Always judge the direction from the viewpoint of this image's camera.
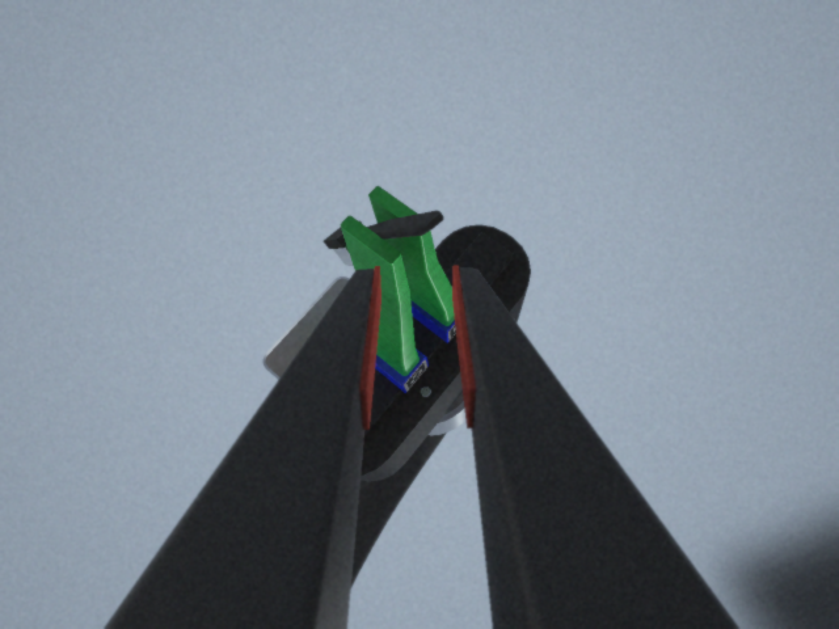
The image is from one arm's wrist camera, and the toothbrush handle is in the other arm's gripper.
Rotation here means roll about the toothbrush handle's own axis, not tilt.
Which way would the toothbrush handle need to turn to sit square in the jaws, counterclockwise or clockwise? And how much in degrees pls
8° counterclockwise

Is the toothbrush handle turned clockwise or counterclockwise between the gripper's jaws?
clockwise
